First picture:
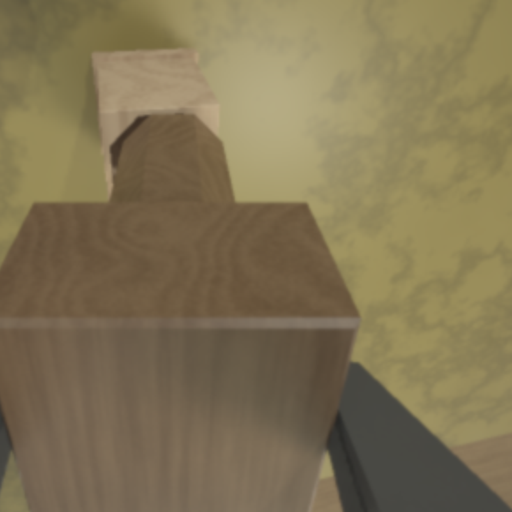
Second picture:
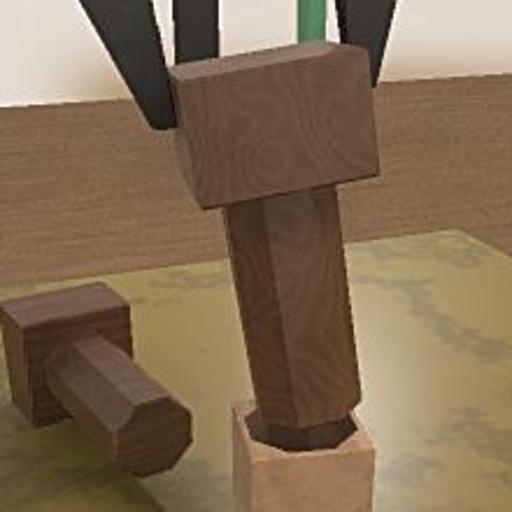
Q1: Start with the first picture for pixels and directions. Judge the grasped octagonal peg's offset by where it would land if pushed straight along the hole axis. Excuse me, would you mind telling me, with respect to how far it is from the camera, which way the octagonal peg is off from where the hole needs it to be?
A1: Too near the camera

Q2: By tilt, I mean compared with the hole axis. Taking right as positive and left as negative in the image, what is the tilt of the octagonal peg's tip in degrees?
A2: 7°

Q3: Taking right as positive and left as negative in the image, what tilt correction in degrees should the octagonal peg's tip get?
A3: -7°

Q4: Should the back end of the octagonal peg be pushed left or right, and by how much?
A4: Right, 7°

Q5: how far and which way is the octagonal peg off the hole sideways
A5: 4.5 mm right

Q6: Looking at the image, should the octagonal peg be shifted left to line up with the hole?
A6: Yes

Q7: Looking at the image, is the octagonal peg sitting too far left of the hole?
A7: No

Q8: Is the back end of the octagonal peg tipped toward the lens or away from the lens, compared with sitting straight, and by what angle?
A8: Toward the lens, 6°
